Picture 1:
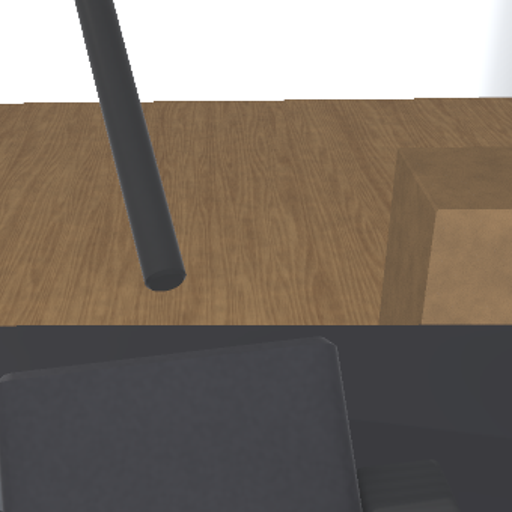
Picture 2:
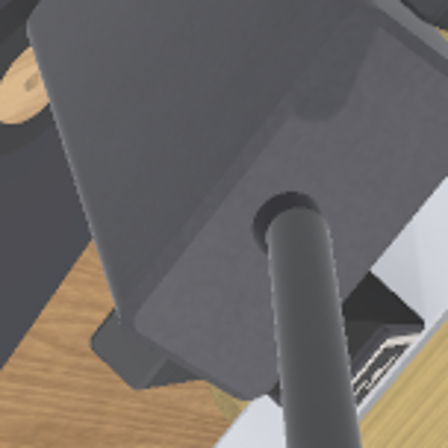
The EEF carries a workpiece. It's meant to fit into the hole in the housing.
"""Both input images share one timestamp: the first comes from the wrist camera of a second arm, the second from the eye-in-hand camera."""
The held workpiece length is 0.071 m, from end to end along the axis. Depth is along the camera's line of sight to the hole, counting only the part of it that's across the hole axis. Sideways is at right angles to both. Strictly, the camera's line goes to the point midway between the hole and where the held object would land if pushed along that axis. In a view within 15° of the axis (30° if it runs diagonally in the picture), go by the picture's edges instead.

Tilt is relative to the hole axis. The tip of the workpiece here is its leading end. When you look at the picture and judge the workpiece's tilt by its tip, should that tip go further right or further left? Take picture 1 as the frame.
The tip should go further left.
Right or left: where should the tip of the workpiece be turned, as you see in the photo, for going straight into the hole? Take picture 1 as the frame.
left
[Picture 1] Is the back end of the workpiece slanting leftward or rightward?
It slants leftward.
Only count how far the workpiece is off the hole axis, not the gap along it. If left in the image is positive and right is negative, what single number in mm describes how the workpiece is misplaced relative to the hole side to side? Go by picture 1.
-2.7 mm
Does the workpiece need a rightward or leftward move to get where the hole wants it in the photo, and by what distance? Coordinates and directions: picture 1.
Leftward, 2.7 mm
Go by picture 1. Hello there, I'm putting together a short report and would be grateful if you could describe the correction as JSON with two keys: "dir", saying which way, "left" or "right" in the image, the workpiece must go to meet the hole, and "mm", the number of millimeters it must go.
{"dir": "left", "mm": 2.7}
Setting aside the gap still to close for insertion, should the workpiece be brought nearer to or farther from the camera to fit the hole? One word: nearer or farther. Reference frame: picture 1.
nearer
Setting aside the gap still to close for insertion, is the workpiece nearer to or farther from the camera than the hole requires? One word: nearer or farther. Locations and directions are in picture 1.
farther
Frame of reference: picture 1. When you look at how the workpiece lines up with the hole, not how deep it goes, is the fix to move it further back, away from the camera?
No
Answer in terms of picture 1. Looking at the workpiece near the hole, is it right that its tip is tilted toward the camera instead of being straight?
Yes
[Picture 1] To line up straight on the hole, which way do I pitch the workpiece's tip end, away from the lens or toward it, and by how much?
Away from the lens, 7°
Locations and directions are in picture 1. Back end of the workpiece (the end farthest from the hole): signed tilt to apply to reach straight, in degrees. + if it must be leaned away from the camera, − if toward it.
-7°
